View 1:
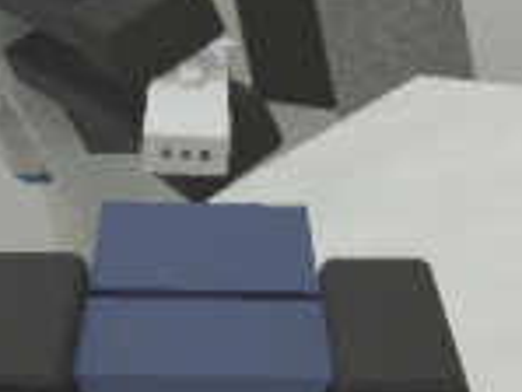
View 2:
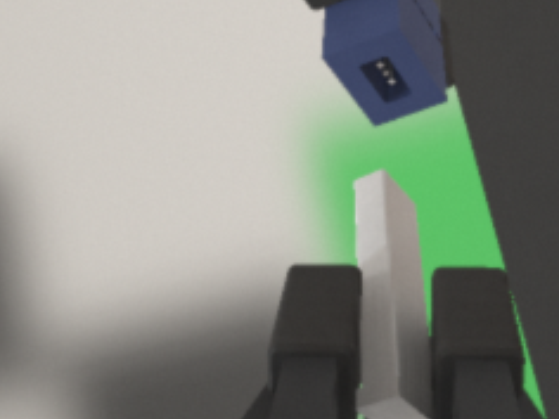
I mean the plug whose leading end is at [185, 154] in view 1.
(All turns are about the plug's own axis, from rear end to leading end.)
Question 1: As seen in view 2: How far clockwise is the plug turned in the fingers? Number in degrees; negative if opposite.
-28.9
